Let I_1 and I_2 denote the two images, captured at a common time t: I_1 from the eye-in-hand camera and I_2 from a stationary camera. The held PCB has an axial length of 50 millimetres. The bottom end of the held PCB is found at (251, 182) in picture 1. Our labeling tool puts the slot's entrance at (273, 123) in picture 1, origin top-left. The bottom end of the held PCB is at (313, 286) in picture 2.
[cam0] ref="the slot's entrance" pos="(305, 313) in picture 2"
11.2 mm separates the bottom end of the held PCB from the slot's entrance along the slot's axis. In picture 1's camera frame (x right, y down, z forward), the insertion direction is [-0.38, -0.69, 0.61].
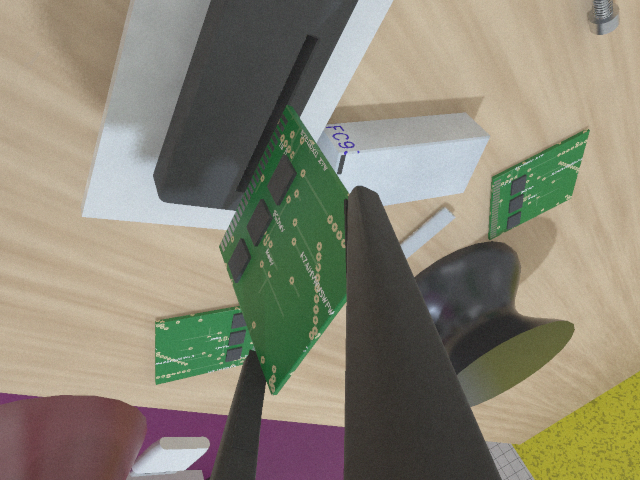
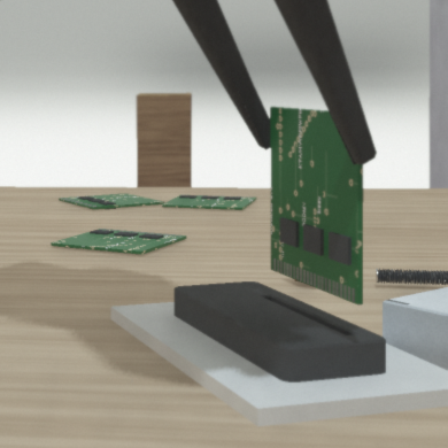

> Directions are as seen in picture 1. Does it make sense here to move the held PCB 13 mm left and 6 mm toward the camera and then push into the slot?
No. That move goes the wrong way. Move the held PCB 13 mm right and 6 mm toward the camera. Then guide it straight in.
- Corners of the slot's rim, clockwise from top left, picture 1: (308, 35), (319, 39), (245, 193), (235, 192)
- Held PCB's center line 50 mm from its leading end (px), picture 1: (321, 332)
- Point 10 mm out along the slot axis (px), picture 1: (285, 143)
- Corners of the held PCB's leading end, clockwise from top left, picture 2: (271, 270), (276, 269), (362, 304), (356, 304)
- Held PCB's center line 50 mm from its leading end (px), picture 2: (313, 109)
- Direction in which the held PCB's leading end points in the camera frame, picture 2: [0.01, 1.00, 0.05]
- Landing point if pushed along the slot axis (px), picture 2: (313, 325)
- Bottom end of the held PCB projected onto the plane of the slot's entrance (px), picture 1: (240, 158)

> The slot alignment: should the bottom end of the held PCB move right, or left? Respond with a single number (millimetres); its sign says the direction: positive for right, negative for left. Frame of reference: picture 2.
-2
